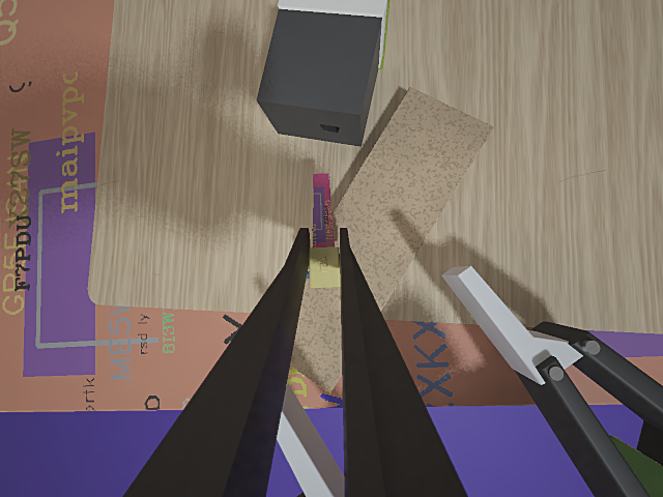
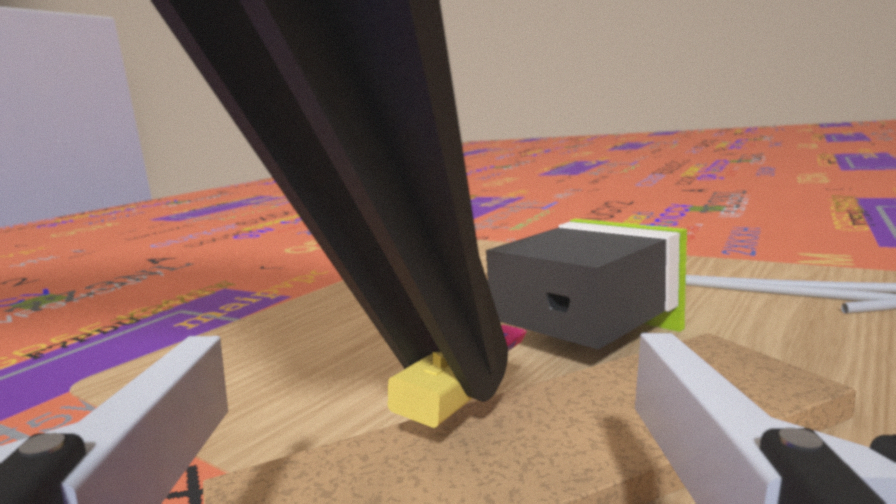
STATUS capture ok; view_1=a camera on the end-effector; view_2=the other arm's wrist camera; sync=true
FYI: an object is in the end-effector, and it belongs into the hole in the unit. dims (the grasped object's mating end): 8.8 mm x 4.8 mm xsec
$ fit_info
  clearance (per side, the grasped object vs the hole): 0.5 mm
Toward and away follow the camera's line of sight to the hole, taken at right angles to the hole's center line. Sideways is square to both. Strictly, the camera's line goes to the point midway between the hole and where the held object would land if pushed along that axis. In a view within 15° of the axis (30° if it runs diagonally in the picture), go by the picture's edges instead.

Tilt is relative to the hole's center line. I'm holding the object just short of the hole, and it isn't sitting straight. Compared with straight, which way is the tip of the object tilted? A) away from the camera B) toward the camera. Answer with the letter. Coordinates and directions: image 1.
A

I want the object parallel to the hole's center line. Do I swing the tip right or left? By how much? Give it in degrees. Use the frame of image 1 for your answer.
14 degrees right

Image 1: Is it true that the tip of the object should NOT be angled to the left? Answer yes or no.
yes

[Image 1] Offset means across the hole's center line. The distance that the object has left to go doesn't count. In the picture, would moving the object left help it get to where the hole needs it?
Yes

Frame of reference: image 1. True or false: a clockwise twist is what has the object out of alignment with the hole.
True

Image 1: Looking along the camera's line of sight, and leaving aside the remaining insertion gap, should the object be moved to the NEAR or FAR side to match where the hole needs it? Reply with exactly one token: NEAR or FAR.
NEAR

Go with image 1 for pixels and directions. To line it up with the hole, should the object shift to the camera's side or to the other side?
the camera's side
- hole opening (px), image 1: x=330, y=129
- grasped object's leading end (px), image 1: x=321, y=175
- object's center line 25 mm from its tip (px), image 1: x=323, y=221
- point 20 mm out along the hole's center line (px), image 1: x=321, y=166
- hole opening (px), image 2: x=558, y=303
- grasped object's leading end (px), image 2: x=514, y=333
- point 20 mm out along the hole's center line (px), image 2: x=521, y=319
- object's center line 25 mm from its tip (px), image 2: x=478, y=357
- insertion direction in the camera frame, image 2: [0.73, -0.23, 0.65]
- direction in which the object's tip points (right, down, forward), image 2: [0.52, -0.18, 0.83]
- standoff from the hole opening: 23 mm
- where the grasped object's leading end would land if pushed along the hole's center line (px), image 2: x=558, y=313
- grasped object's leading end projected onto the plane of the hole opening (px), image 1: x=330, y=133

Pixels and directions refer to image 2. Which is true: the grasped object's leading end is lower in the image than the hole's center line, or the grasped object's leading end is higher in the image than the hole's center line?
lower

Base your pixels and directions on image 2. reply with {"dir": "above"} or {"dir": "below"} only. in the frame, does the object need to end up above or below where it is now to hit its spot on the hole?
{"dir": "above"}
